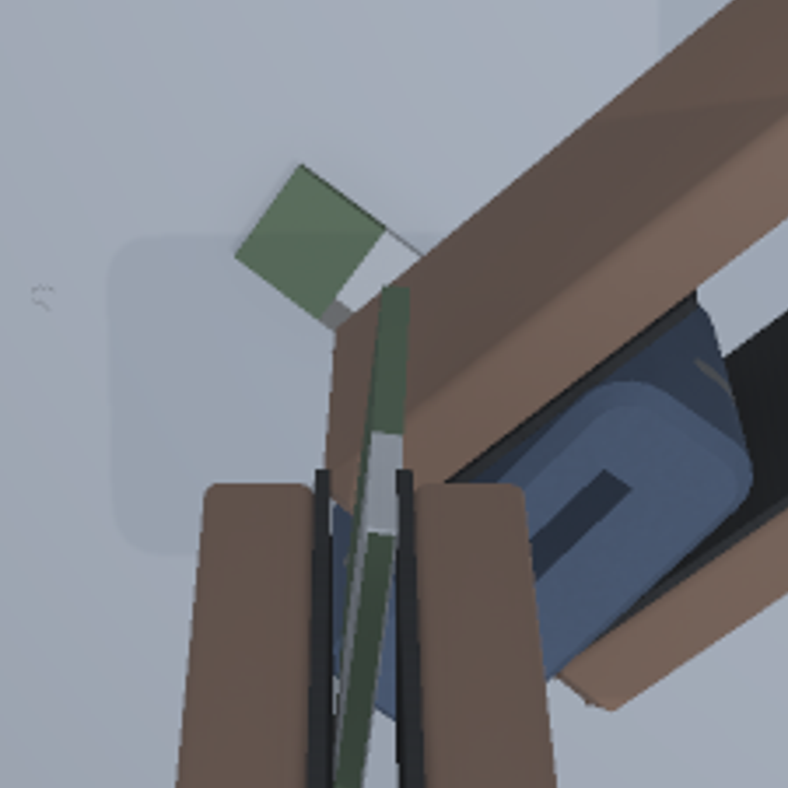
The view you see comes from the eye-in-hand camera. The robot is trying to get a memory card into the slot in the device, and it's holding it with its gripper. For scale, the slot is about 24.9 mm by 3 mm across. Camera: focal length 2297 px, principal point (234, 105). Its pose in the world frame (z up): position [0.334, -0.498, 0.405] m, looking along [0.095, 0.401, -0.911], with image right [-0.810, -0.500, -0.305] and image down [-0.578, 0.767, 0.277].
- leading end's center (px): (378, 421)
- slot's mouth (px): (513, 579)
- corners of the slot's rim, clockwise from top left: (399, 664), (603, 468), (633, 489), (428, 683)
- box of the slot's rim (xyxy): [399, 468, 633, 683]
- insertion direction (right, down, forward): [0.05, -0.44, 0.90]
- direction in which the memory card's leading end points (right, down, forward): [0.09, -0.40, 0.91]

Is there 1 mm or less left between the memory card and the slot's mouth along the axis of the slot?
yes
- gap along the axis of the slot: 0.6 mm
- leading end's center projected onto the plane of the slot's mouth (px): (378, 417)
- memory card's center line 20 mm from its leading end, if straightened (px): (381, 585)

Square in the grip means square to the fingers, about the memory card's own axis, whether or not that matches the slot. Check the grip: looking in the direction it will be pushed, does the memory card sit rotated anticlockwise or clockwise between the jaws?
It sits rotated clockwise between the jaws.

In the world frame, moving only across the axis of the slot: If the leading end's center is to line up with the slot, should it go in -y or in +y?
+y

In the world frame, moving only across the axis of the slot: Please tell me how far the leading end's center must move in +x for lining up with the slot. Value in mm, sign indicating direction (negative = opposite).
-16.3

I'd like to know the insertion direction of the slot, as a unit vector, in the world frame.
[0.30, 0.00, -0.95]

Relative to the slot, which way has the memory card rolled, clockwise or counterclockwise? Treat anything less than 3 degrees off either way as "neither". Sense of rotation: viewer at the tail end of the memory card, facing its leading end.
counterclockwise

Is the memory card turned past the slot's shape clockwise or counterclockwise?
counterclockwise

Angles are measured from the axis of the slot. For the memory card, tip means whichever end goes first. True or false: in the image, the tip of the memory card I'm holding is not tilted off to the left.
True

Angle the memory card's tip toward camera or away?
toward

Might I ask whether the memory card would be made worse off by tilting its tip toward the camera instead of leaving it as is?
No

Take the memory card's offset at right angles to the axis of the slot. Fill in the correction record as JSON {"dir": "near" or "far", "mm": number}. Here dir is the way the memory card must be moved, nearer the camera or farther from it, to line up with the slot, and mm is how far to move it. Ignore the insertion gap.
{"dir": "far", "mm": 15.9}

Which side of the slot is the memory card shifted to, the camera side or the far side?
The camera side, 15.9 mm.

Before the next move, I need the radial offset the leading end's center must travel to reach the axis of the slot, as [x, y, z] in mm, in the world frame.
[-16.3, 7.4, -5.2]

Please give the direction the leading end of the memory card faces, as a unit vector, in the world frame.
[0.25, 0.01, -0.97]
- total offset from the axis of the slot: 18.7 mm
